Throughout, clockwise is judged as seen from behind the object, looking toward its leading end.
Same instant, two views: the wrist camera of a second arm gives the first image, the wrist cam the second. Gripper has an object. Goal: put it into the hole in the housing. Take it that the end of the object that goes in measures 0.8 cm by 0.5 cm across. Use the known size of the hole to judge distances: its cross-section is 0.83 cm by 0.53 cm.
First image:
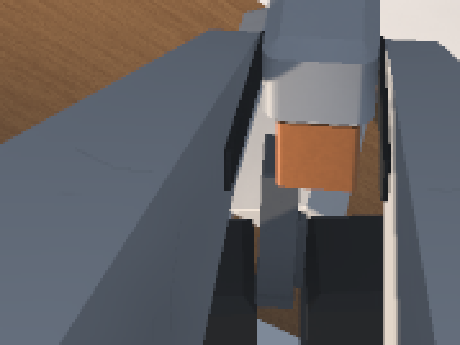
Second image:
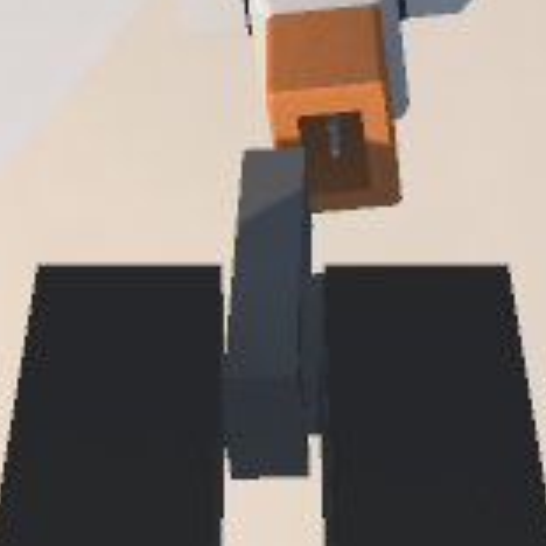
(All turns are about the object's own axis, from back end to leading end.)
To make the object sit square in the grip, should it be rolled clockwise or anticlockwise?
Clockwise
